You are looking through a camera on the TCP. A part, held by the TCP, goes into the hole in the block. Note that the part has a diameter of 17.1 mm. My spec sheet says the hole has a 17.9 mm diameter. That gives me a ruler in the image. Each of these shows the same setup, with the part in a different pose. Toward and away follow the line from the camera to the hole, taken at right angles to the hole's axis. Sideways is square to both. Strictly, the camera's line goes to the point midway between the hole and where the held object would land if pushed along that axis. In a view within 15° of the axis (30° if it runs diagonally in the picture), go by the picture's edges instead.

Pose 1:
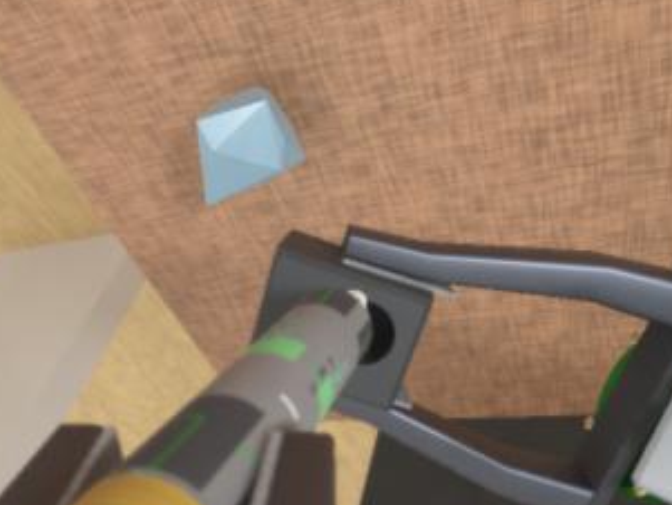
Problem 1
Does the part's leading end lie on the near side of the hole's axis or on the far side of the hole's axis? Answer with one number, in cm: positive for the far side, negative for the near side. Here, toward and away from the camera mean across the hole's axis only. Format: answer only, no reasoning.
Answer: -1.2
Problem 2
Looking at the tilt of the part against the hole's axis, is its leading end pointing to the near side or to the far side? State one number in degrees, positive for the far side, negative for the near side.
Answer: -2
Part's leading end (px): (362, 292)

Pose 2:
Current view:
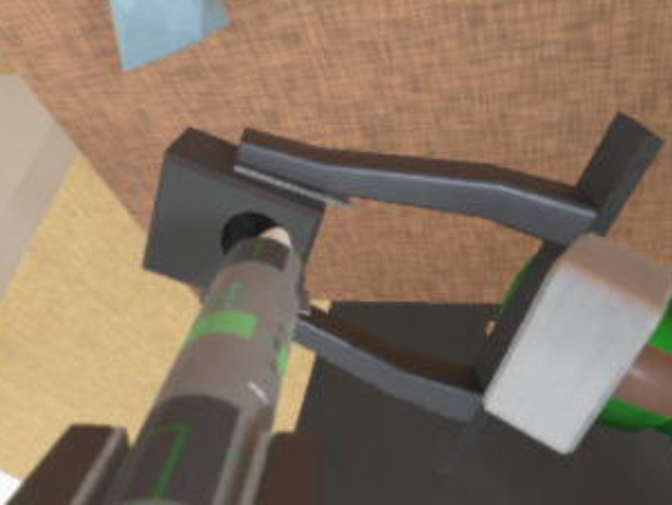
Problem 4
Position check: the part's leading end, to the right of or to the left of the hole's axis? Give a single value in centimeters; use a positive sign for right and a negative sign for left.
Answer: +0.5
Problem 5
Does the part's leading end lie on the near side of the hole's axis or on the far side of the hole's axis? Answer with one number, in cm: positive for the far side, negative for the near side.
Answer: -1.4
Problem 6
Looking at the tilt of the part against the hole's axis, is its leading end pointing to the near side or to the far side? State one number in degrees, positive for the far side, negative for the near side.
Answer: +1
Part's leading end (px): (281, 227)

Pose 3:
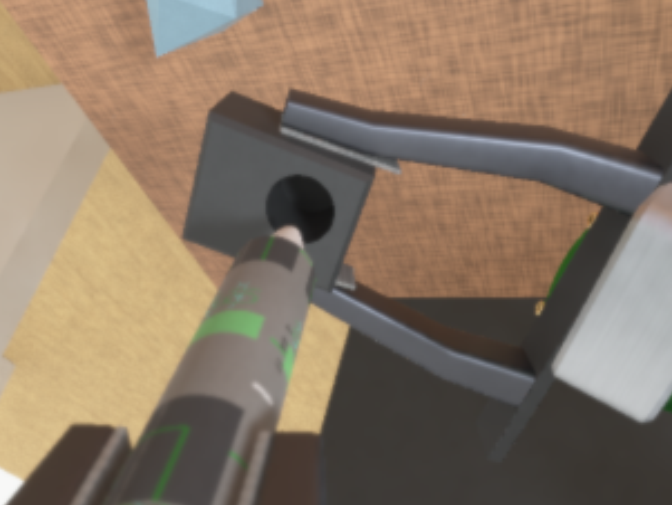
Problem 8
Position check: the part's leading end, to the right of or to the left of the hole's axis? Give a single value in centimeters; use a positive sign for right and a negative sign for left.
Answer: 0.0
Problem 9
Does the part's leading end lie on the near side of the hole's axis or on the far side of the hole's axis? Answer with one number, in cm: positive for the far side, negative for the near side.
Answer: 0.0
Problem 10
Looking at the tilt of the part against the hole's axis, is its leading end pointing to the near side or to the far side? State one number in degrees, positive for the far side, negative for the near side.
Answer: 0
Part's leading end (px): (294, 226)

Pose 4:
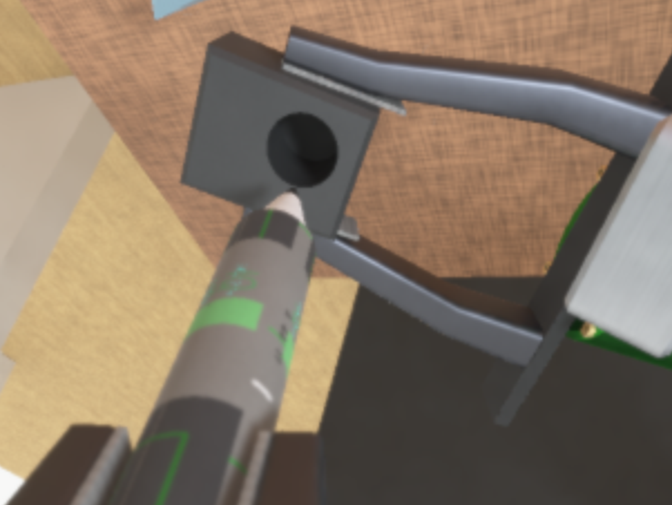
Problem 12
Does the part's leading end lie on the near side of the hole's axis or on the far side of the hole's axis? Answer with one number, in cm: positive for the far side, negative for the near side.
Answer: +0.5
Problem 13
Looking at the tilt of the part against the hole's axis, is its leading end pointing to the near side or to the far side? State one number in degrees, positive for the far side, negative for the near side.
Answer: -5
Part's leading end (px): (293, 190)

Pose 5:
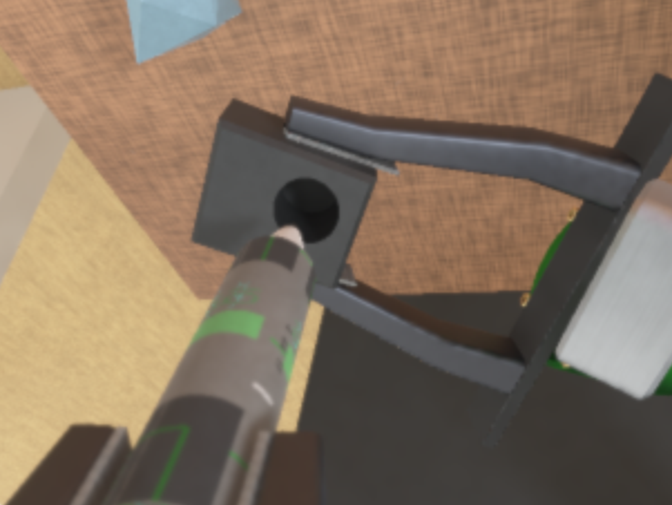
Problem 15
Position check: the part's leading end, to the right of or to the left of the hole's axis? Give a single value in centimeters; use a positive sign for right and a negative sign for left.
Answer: -0.2
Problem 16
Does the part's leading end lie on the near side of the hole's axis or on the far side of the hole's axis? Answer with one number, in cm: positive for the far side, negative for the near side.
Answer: -0.2
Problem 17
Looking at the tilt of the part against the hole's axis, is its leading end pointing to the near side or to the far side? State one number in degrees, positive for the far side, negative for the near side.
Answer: -1
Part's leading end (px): (294, 226)

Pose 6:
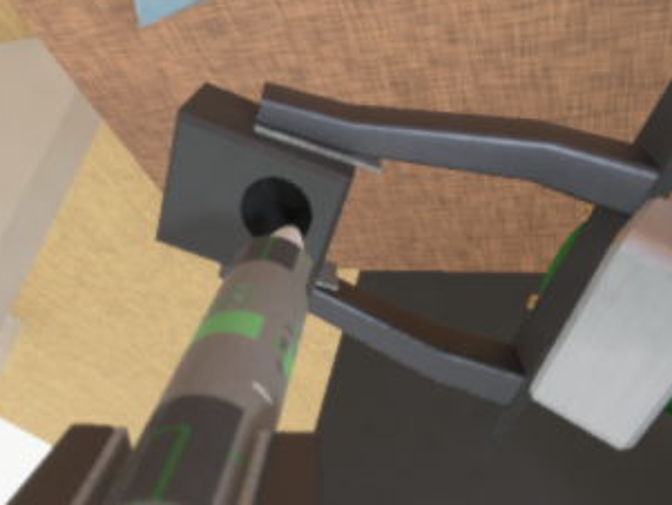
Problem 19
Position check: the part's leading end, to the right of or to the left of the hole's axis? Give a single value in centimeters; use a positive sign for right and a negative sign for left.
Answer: +0.5
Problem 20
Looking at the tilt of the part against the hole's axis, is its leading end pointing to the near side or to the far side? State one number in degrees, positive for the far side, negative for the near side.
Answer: +4
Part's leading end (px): (294, 226)

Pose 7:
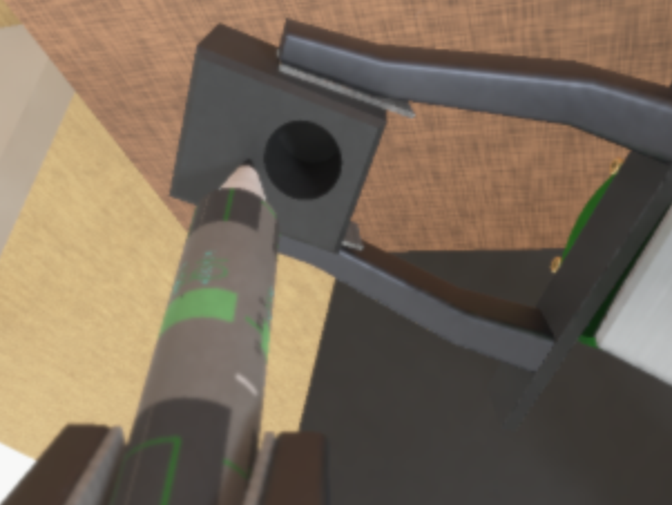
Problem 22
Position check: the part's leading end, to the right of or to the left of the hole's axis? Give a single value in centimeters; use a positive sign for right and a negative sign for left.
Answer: -1.1
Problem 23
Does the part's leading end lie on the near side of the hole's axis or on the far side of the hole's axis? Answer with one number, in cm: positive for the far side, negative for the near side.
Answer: +0.5
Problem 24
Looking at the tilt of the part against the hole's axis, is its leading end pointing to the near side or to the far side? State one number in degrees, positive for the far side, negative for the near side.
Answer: -4
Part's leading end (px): (249, 162)

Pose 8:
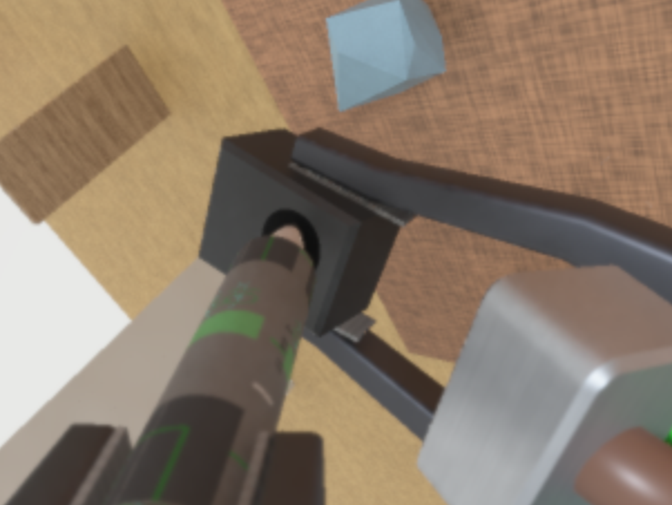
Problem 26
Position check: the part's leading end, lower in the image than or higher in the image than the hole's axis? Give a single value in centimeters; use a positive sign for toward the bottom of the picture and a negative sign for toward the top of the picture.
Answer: -0.4
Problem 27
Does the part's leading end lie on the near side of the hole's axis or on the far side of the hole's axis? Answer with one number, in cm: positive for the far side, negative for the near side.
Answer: -0.4
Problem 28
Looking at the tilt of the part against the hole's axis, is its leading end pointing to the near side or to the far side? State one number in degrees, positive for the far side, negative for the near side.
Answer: +23
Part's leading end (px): (294, 226)
